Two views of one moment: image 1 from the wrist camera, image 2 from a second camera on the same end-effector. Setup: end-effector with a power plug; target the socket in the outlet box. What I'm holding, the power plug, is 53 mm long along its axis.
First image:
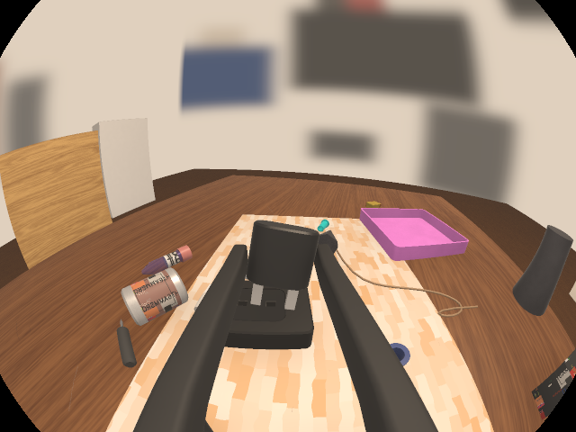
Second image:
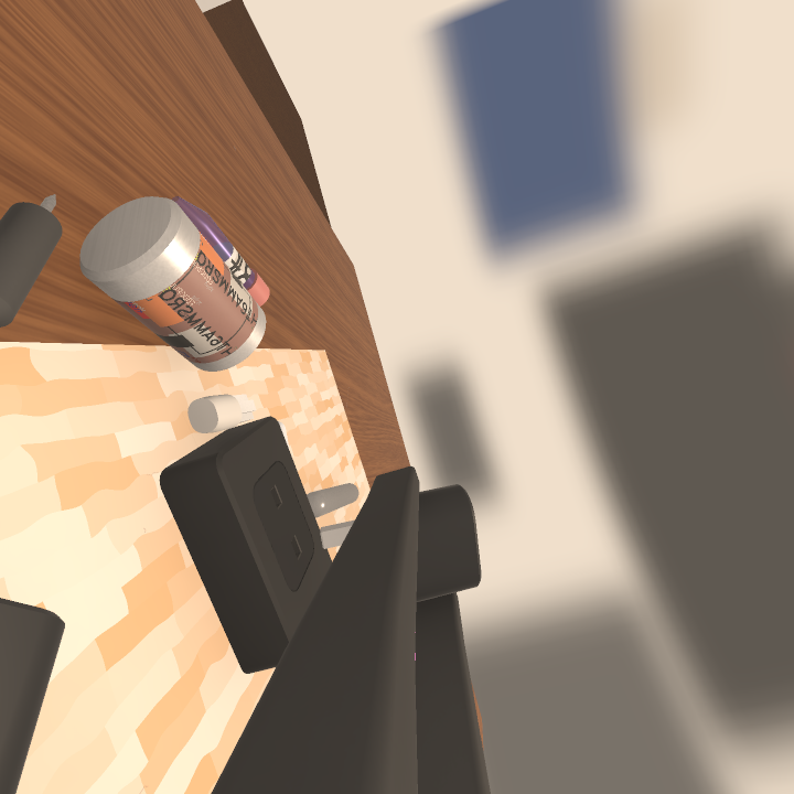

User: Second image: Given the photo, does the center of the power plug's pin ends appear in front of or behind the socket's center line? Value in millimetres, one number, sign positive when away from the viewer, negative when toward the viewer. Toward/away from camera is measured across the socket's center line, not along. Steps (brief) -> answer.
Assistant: The second image: tip at x=326, y=567, socket at x=286, y=522
The first image: tip at x=272, y=306, socket at x=256, y=303
Let g be the gap along the axis, d the offset away from the second image's camera, and s the offset downward in the second image
s ≈ 19.1 mm
In the second image it looks 9.8 mm out along the axis: 0.91 g + 0.41 d - 0.02 s = 9.8
In the first image it looks 9.9 mm across the axis (right is positive): 0.57 d + 0.82 s = 9.9
Solving: g = 15.7 mm, d = -10.1 mm
Answer: -10.1
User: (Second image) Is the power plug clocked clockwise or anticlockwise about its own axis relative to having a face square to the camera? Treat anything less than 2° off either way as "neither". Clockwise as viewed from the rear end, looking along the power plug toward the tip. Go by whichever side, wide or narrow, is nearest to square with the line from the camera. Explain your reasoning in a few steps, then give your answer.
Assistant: Across its tip, its midline runs from x=319, y=529 to x=332, y=603
Square to the camera, that would run from x=319, y=526 to x=333, y=610
So it's rolled about 29° anticlockwise
Answer: Anticlockwise
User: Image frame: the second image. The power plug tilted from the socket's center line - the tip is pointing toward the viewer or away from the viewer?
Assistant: Toward
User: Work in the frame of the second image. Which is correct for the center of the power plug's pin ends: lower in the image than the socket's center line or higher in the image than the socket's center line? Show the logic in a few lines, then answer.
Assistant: Tip at x=326, y=567, socket at x=286, y=522
Gap along the axis ≈ 15.7 mm
Pushed straight in, it lands at x=285, y=578
Its miss has a component of 53.5 px toward the bottom of the picture
Scale that way ≈ 2.8 px/mm
Offset = 53.5 / 2.8 = 19.1 mm
Answer: Lower
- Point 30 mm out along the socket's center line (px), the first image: x=253, y=273
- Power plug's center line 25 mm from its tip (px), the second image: x=395, y=551
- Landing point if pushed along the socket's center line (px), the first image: x=273, y=321
